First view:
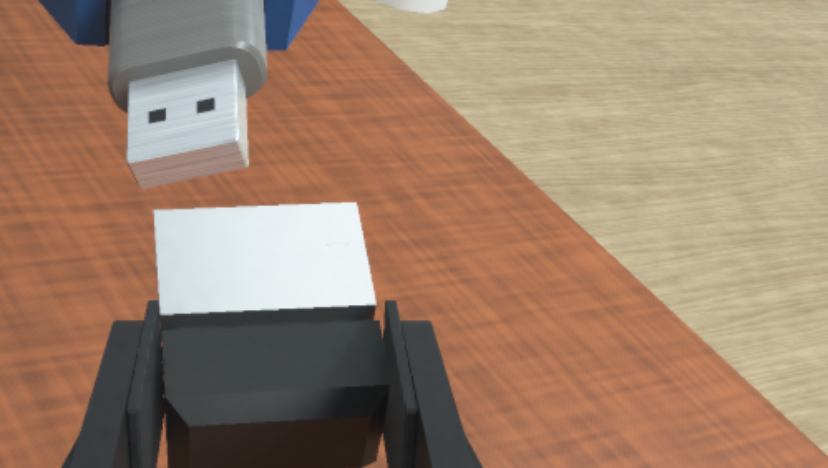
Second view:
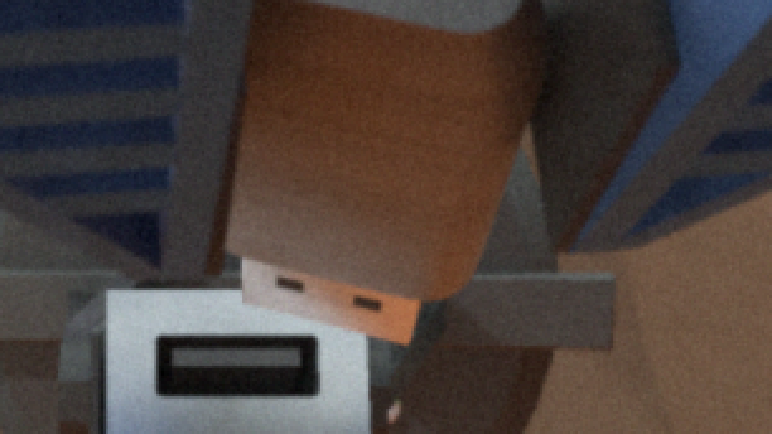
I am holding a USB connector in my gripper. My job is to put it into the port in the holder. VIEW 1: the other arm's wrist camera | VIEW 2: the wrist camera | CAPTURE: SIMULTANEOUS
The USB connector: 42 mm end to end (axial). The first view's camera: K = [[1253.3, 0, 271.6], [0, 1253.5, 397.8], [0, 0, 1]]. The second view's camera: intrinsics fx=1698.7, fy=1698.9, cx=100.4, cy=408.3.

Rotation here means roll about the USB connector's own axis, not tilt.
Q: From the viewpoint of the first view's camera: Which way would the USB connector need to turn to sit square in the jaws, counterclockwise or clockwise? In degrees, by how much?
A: 21° clockwise
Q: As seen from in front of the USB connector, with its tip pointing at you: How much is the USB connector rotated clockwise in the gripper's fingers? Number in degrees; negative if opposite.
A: -21
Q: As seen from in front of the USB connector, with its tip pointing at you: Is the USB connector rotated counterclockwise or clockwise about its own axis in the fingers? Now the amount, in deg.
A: 21° counterclockwise
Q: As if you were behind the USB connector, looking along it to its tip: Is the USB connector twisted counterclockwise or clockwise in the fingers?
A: Clockwise
